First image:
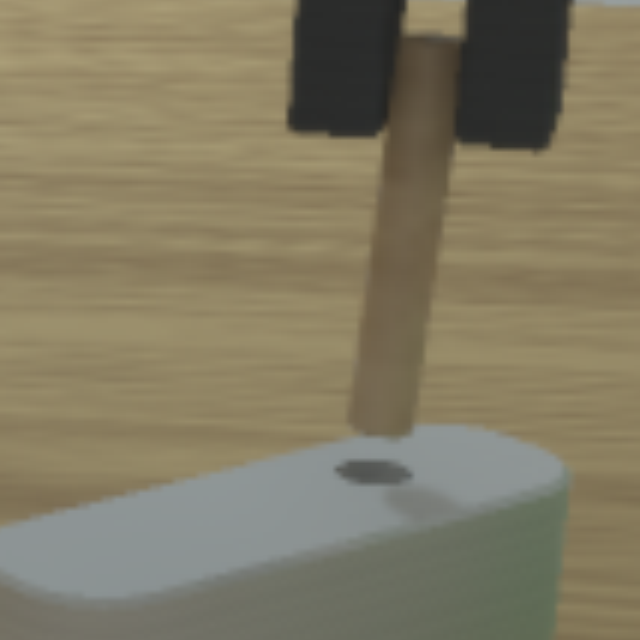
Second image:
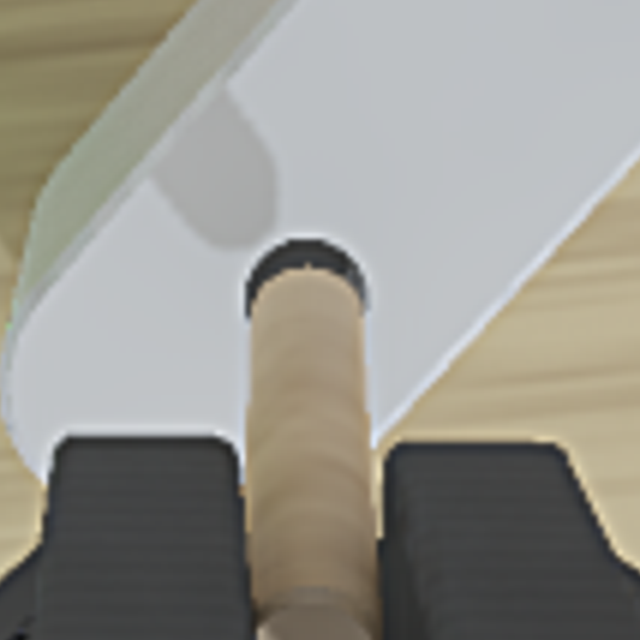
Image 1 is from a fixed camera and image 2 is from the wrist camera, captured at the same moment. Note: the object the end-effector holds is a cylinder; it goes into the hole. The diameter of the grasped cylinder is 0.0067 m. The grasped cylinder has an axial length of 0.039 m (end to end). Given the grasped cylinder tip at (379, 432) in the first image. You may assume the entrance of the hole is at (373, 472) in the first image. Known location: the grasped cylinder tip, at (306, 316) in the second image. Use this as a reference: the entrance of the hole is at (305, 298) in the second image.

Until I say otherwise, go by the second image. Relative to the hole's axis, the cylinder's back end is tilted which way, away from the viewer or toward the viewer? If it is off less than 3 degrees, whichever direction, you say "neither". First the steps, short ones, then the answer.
If it were straight, the cylinder would be seen about 16° from end-on
It's seen about 23° from end-on
Its back end leans 23 - 16 = 7° away from the viewer, so its tip points toward the viewer
Answer: away

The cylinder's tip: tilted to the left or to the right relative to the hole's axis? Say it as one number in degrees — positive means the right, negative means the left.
4
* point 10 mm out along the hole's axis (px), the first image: (381, 376)
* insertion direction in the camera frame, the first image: [0.00, 0.91, 0.42]
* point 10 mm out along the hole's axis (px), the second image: (315, 343)
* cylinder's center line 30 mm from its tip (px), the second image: (309, 563)
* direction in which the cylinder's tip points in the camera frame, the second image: [0.03, -0.48, 0.88]
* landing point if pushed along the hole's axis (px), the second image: (302, 298)
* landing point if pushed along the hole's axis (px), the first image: (375, 472)

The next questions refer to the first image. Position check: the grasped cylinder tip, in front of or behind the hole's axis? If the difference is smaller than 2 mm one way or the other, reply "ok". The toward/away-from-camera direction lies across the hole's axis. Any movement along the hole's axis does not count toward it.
ok
